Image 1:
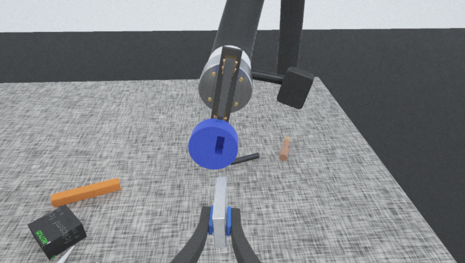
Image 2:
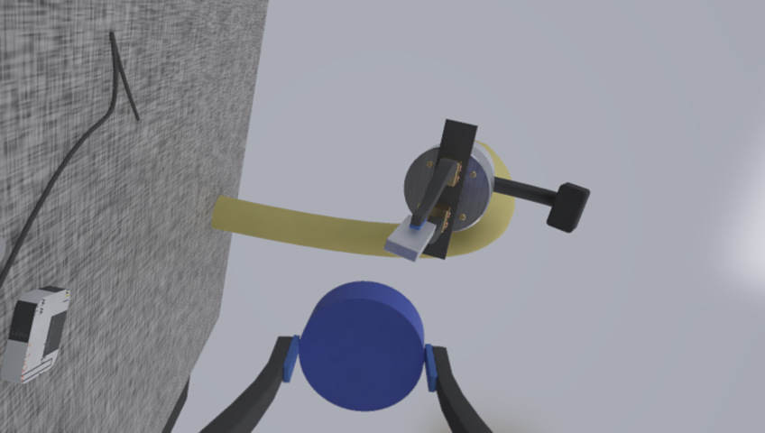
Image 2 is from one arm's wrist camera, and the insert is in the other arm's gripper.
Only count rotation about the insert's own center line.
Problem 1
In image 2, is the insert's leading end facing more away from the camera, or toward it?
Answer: Toward

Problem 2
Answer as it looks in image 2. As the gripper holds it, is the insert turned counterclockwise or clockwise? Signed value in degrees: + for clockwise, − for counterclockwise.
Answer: +6.8

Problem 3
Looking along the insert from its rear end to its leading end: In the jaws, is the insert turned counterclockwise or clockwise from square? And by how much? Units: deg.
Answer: Counterclockwise, 6.8 degrees

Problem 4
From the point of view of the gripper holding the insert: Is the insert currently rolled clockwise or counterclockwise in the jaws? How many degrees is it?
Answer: Counterclockwise, 6.8 degrees
